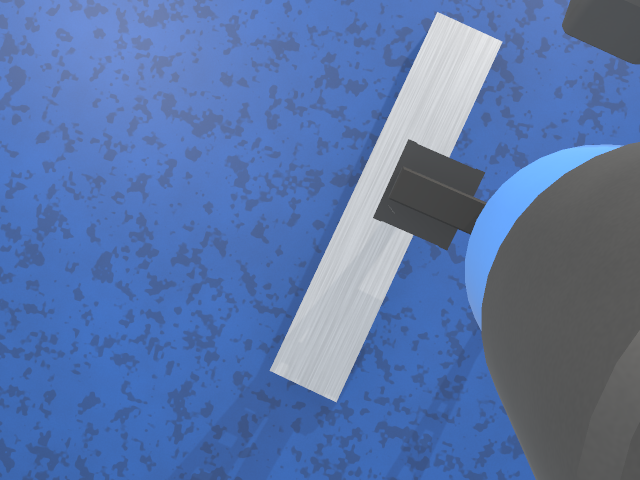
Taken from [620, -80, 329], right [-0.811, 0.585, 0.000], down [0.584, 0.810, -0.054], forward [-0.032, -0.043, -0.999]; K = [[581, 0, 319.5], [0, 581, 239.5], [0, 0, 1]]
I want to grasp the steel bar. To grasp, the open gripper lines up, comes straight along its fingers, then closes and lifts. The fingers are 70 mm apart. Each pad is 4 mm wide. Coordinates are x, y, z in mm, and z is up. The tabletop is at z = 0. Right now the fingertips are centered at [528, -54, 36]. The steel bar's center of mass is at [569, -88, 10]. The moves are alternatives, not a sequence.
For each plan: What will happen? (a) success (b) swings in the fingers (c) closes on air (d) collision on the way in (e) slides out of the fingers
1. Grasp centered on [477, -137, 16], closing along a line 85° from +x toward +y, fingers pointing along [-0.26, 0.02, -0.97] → e
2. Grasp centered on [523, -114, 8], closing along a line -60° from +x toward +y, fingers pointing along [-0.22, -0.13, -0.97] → b
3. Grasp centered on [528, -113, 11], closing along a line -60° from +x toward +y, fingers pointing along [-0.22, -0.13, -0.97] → b
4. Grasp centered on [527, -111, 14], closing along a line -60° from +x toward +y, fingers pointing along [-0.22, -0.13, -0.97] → b
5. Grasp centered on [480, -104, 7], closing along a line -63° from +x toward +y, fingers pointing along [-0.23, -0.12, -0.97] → d
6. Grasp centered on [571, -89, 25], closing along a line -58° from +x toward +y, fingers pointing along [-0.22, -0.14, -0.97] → c
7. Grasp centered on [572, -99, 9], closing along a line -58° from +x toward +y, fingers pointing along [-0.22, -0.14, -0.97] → a
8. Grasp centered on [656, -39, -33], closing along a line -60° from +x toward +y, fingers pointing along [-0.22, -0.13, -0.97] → d
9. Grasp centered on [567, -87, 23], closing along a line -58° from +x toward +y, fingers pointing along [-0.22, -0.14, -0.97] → c
